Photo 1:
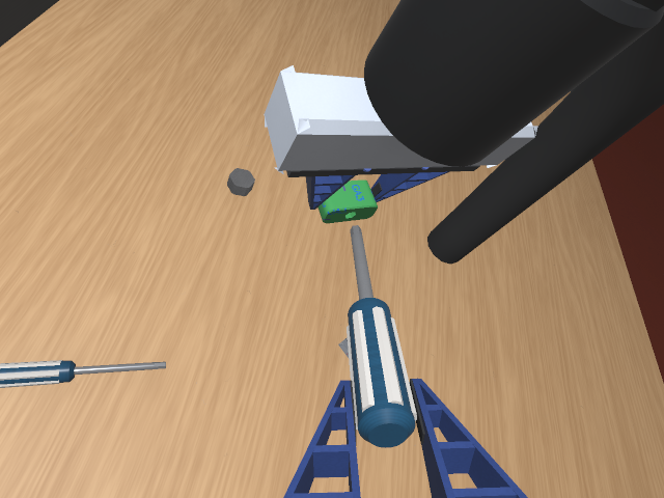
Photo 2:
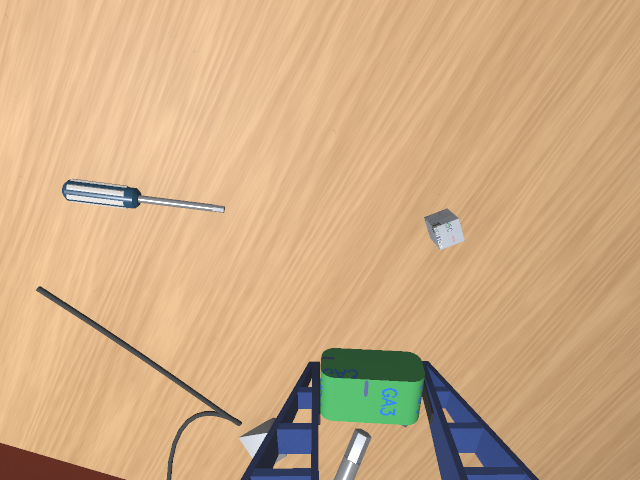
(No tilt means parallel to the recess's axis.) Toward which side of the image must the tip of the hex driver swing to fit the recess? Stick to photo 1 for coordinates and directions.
Left

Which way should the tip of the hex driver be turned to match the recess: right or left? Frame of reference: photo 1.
Left

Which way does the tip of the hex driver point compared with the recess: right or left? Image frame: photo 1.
Right

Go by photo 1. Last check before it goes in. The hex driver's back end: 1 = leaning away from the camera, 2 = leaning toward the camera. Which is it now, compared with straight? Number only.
2

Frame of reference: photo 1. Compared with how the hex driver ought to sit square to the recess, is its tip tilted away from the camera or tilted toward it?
Away from the camera

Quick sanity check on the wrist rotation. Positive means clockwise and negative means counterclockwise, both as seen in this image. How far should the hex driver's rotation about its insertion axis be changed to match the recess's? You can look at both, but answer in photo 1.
16°

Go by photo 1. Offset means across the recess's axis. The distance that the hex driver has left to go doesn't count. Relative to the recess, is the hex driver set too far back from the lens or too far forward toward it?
Too far forward toward the lens, 1.6 mm.

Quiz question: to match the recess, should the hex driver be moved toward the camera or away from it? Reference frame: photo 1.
Away from it
